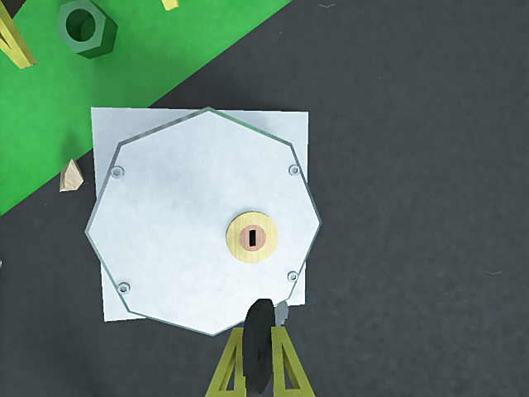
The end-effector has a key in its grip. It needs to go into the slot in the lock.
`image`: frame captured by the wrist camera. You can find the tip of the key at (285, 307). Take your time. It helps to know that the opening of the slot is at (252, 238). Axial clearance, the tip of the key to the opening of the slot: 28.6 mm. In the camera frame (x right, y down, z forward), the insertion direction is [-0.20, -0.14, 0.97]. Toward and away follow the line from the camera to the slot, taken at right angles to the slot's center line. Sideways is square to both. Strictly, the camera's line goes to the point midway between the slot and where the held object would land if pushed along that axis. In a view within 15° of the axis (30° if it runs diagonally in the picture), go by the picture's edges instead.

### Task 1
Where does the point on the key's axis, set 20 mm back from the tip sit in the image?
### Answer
(273, 324)

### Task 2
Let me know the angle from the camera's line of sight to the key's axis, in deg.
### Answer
21.1

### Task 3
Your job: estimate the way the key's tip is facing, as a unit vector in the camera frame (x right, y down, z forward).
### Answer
[0.26, -0.01, 0.96]

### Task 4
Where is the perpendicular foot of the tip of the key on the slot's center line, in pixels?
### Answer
(264, 255)

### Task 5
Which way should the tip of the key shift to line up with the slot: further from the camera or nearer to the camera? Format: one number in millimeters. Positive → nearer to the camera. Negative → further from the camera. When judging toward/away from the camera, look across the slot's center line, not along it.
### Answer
23.9

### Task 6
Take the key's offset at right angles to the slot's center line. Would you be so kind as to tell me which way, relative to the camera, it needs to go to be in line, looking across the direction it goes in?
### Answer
Toward the camera

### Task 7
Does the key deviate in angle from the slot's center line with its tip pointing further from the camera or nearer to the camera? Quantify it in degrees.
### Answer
20.8° further

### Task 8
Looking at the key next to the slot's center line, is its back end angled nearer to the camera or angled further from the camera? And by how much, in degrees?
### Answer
20.8° nearer

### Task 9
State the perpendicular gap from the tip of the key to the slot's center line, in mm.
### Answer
24.2

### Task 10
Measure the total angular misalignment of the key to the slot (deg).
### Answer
27.8
